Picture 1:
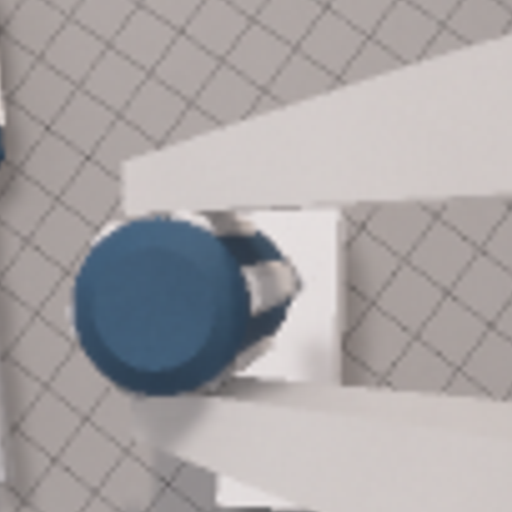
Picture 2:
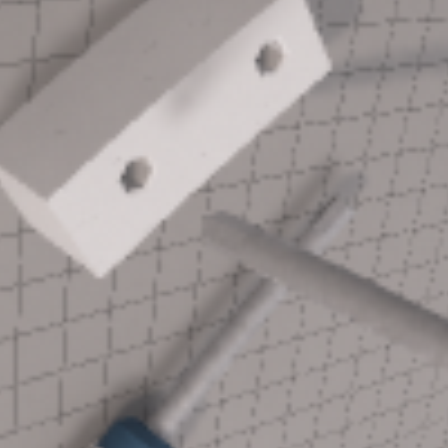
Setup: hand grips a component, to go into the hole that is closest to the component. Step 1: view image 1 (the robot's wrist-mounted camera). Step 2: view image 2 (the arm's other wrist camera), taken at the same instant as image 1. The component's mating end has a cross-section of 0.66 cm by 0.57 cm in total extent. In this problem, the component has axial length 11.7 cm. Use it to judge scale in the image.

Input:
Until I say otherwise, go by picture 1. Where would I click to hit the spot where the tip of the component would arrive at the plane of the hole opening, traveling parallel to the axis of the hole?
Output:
(292, 281)
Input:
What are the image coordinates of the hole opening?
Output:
(285, 286)
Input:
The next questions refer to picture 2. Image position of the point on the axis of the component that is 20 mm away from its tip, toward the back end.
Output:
(299, 269)
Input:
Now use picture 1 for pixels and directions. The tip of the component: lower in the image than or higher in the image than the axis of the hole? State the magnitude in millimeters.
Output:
0.9 mm higher
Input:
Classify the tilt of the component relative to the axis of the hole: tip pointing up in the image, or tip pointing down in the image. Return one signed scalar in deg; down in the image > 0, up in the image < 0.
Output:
-6
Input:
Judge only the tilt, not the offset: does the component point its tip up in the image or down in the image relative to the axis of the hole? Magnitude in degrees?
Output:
6° up
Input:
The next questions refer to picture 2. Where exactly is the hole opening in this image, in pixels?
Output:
(138, 175)
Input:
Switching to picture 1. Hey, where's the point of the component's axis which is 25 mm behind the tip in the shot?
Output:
(263, 277)
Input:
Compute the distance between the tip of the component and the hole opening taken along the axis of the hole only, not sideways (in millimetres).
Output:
24.5
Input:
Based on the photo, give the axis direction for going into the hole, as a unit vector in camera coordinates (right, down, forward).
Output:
[0.27, 0.01, 0.96]
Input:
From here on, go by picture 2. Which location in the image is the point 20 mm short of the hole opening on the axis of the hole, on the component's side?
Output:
(204, 218)
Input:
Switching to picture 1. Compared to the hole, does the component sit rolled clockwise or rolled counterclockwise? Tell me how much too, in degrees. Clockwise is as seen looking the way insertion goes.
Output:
Can't tell exactly from this view: somewhere between 3° clockwise and 33° counterclockwise. I'd look again from closer, or from another side.
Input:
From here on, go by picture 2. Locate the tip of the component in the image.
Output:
(213, 227)
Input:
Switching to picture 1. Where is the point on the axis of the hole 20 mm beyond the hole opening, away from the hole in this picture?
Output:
(274, 279)
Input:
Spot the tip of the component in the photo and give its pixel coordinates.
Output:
(280, 272)
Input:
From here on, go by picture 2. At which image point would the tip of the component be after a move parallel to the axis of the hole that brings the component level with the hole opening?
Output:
(131, 173)
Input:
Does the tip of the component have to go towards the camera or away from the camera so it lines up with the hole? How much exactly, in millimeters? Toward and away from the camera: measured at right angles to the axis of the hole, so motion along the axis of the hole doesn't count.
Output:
1.7 mm away
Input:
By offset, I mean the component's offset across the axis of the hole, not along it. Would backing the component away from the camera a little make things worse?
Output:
No
